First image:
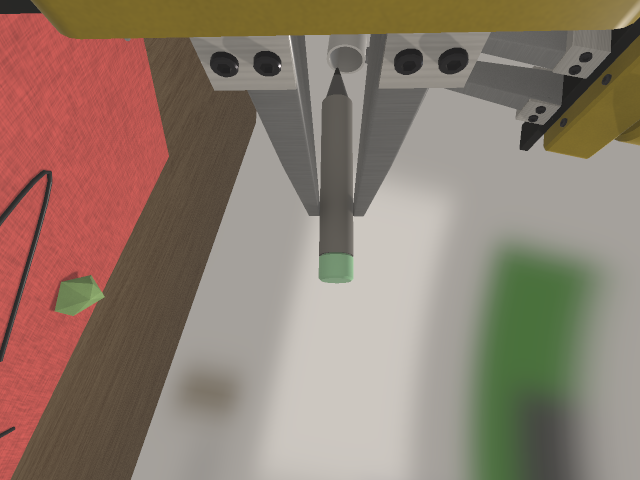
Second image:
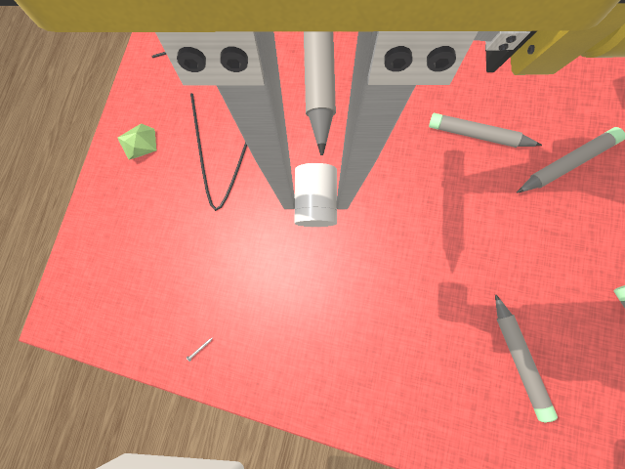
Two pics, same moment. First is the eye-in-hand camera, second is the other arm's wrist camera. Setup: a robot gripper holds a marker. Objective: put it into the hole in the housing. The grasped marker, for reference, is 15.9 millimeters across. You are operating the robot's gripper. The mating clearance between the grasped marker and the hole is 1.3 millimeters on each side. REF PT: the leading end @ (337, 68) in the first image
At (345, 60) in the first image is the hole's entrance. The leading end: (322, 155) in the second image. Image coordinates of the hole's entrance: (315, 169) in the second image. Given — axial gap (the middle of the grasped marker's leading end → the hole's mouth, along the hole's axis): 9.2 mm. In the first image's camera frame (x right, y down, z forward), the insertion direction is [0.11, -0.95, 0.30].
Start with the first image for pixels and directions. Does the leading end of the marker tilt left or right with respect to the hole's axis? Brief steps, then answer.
Leading end at (337, 68)
50 mm back along its center line: (336, 152)
If it were straight, that would be at (327, 150)
The difference has a component of 9.0 px right
At about 2.01 px/mm, that's 9.0 / 2.01 = 4.5 mm
Its back end leans asin(4.5 / 50) = 5° that way, so its leading end points left
Answer: Left
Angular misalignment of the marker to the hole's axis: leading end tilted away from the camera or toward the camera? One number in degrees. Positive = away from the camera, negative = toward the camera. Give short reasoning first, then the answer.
If it were straight, the marker would be seen about 48° from end-on
It's seen about 49° from end-on
Its back end leans 49 - 48 = 1° away from the camera, so its leading end points toward the camera
Answer: -1
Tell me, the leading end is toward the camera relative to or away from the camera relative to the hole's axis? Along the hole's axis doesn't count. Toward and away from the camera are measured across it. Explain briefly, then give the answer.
The first image: leading end at (337, 68), hole at (345, 60)
The second image: leading end at (322, 155), hole at (315, 169)
Let g be the gap along the axis, d the offset away from the first image's camera, and s the offset to the right in the first image
s ≈ -4.1 mm
In the first image it looks 4.6 mm out along the axis: 0.73 g + 0.69 d + 0.01 s = 4.6
In the second image it looks 3.2 mm across the axis (right is positive): -1.0 d - 0.05 s = 3.2
Solving: g = 9.2 mm, d = -3.0 mm
Answer: Toward
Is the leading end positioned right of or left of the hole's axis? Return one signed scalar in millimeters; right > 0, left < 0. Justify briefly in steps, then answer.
Leading end at (337, 68), hole at (345, 60)
Gap along the axis ≈ 9.2 mm
Pushed straight in, it lands at (338, 55)
Its miss has a component of 7.5 px left
Scale that way ≈ 1.83 px/mm
Offset = 7.5 / 1.83 = 4.1 mm
Answer: -4.1
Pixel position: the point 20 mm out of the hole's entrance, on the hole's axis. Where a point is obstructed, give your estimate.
(342, 90)
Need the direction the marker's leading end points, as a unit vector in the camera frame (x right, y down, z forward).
[0.02, -0.96, 0.28]
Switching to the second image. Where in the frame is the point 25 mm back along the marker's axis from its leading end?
(320, 107)
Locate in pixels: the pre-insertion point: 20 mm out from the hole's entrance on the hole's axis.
(315, 132)
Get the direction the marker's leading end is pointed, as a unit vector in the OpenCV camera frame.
[0.03, 1.00, -0.04]
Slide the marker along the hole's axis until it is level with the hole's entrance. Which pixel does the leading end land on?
(322, 172)
